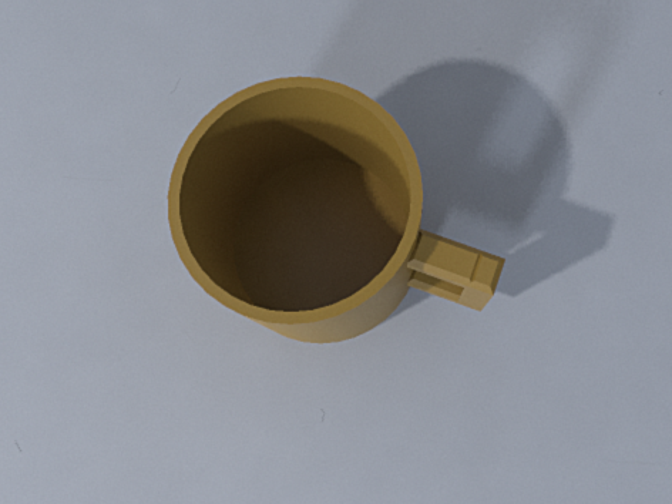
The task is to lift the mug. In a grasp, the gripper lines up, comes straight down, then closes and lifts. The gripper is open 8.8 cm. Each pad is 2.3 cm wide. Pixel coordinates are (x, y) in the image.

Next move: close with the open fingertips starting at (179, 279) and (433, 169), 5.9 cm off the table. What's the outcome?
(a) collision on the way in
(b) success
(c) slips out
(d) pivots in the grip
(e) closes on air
b
